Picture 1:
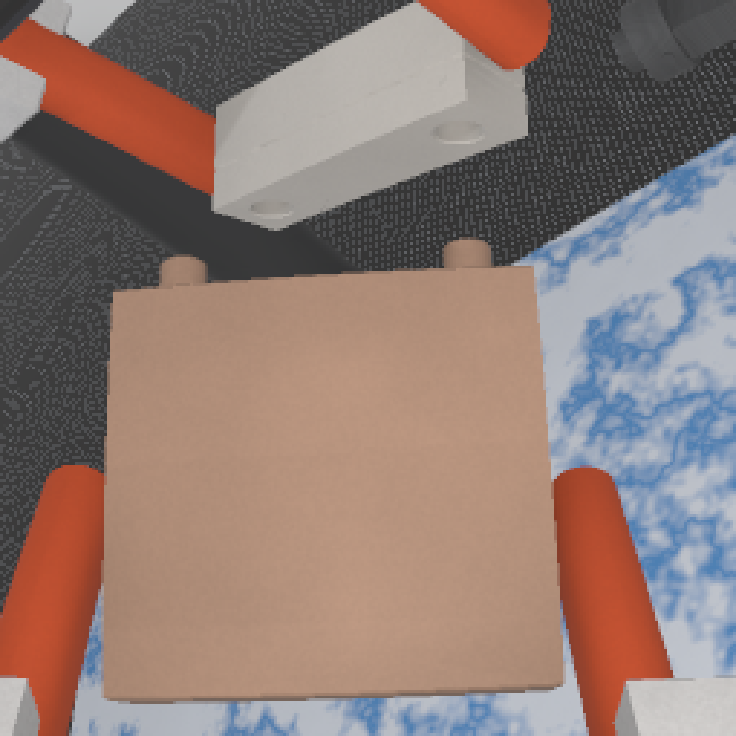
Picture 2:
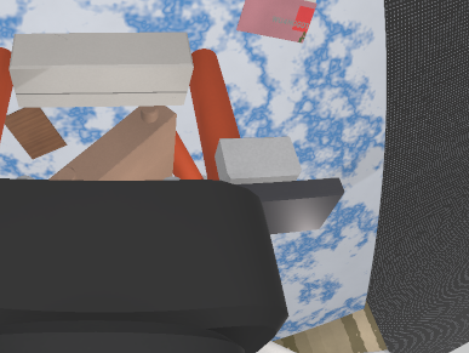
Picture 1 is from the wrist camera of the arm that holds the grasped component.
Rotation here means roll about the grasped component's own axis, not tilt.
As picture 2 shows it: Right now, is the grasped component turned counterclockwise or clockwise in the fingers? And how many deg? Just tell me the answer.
5° clockwise
